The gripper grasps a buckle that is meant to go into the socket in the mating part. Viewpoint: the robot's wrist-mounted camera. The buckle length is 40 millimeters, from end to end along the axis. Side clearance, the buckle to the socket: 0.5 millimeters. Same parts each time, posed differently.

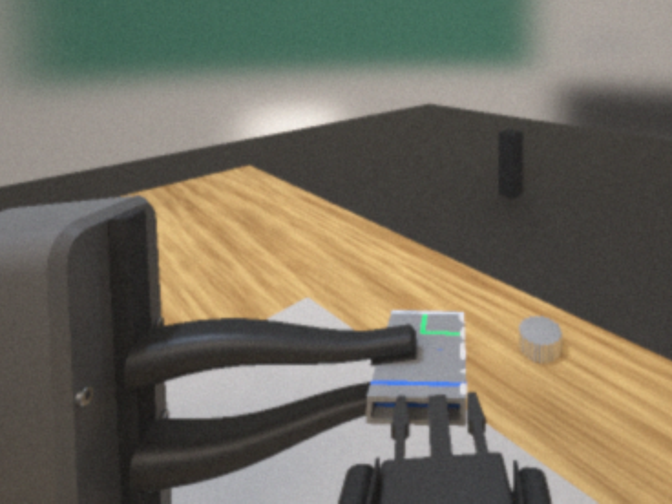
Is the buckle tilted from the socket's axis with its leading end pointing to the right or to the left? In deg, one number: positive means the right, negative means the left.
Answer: -6
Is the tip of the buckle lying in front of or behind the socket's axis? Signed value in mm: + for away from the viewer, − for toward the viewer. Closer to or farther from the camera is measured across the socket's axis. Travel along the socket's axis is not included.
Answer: -4.5
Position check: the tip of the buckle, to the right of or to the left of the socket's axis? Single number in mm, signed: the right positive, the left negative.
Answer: 5.9
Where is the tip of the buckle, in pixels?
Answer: (436, 401)

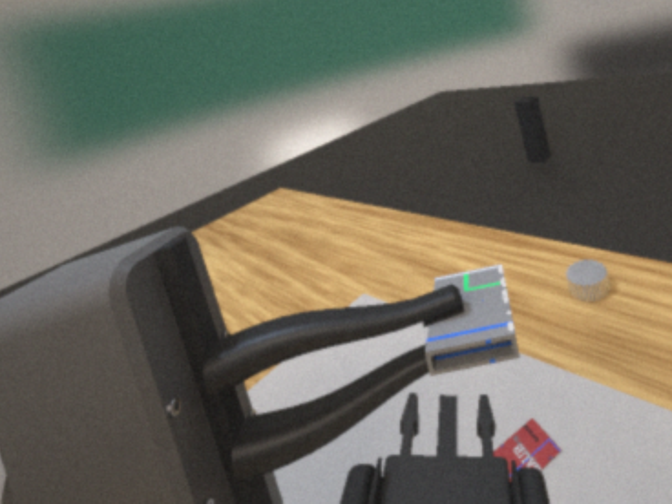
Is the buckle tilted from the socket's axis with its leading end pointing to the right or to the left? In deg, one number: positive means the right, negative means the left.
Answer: -1
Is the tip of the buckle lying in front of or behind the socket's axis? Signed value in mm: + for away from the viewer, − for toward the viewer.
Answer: 5.8
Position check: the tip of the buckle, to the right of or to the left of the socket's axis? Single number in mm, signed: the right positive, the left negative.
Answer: -7.5
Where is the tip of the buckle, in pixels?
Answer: (448, 401)

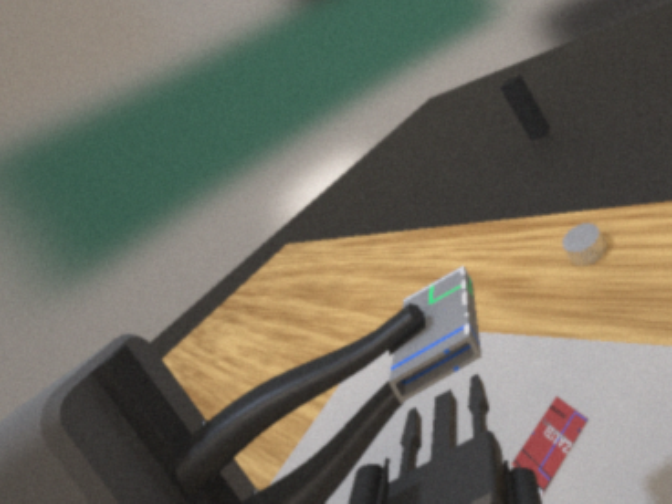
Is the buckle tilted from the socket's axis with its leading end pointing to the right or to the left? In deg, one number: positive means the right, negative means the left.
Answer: 2
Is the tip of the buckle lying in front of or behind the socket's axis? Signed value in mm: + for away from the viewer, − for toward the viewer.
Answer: 0.8
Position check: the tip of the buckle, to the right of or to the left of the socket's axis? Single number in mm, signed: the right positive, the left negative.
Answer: 3.6
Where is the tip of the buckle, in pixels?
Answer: (446, 398)

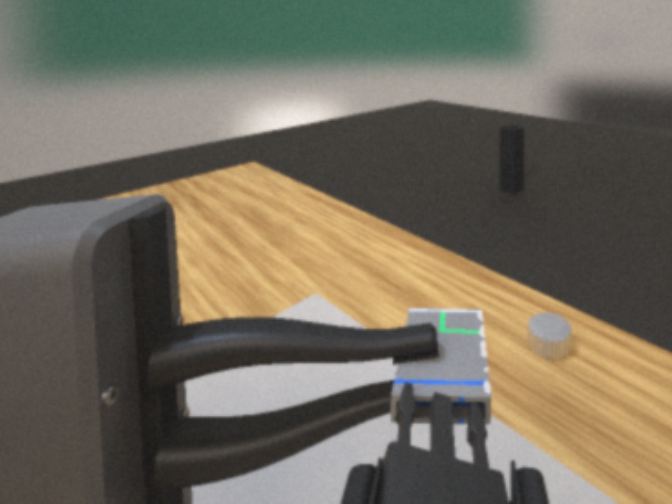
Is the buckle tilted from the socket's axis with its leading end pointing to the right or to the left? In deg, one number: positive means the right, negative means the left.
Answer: -4
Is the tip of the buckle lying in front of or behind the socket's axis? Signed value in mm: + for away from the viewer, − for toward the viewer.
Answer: -3.7
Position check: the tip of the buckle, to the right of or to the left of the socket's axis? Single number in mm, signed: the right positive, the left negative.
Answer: -0.4
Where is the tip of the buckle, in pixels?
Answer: (440, 399)

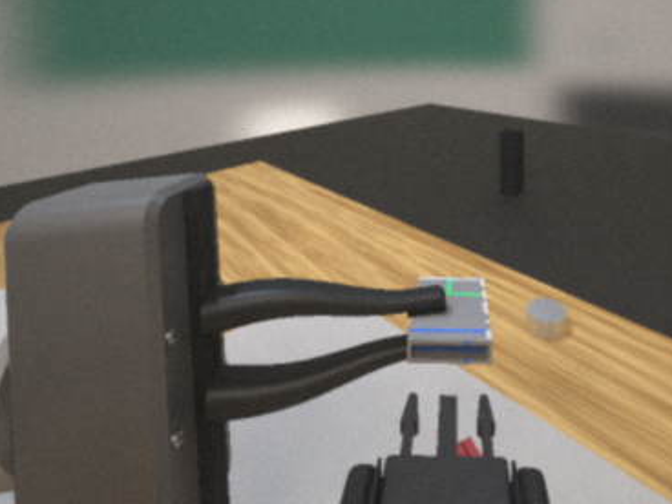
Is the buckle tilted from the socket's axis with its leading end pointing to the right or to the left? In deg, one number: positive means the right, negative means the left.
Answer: 0
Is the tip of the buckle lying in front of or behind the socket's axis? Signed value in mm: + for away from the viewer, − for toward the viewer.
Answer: 0.0
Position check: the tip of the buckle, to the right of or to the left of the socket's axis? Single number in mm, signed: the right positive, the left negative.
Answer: 0.0
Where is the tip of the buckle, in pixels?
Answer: (448, 401)

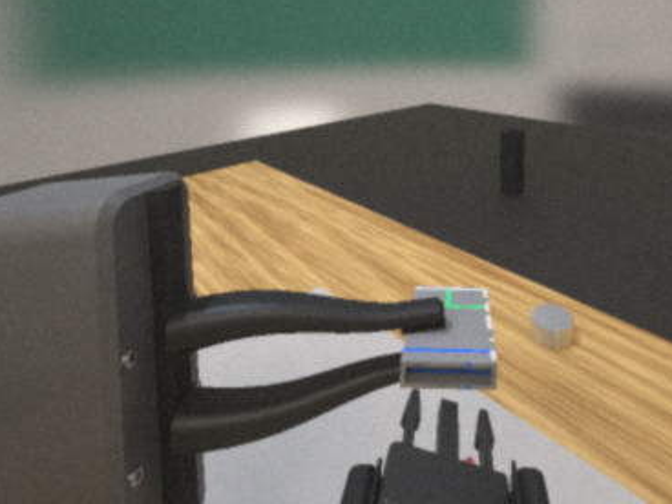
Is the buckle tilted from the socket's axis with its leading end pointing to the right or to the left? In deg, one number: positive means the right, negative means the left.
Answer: 0
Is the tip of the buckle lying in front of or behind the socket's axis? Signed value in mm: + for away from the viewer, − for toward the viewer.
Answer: 5.8
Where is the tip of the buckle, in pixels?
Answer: (448, 406)

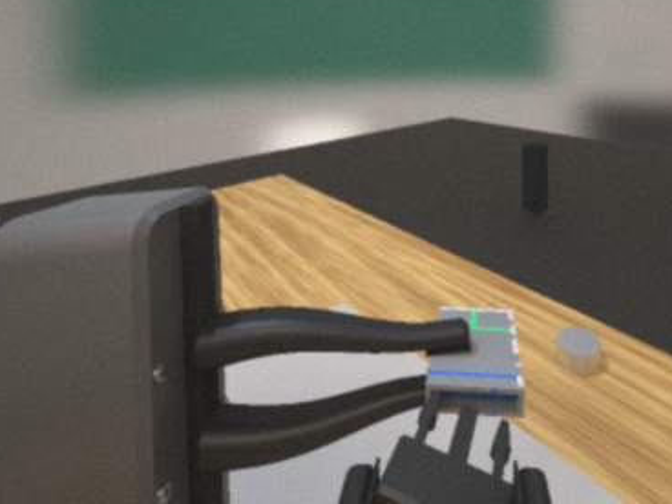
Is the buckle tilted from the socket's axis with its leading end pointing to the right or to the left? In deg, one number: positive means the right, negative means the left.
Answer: 9
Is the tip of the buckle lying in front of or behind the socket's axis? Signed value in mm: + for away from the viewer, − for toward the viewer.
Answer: 1.4
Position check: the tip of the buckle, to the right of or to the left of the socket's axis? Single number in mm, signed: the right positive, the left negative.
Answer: -1.6
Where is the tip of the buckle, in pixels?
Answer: (469, 412)

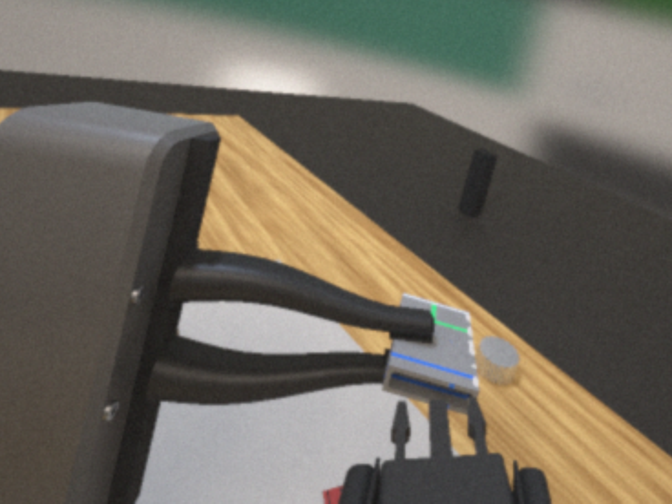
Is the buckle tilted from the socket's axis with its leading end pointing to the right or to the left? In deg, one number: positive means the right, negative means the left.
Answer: -4
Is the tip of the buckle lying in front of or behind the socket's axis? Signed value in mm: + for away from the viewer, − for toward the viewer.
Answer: -1.7
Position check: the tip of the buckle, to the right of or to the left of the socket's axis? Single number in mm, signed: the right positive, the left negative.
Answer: 2.2
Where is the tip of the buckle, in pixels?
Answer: (437, 406)
